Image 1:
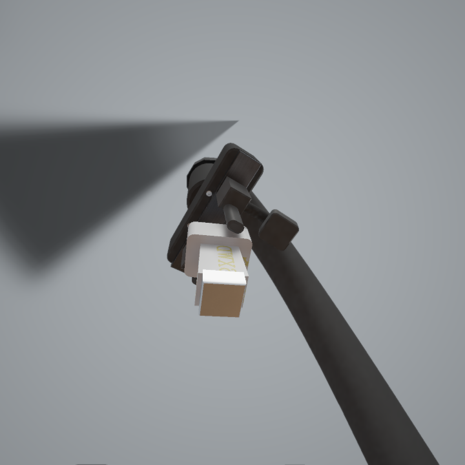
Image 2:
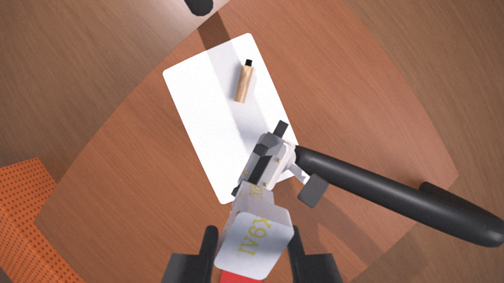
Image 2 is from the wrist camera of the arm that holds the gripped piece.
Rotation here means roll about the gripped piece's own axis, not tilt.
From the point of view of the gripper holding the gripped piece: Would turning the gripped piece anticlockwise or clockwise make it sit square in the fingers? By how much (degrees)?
Anticlockwise, 23°

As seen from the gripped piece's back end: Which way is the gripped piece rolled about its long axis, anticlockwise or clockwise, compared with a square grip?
Clockwise

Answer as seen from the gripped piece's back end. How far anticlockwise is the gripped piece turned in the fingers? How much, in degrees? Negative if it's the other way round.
-23

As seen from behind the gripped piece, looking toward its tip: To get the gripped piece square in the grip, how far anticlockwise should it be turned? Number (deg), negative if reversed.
23

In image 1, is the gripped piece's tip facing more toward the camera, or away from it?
Toward
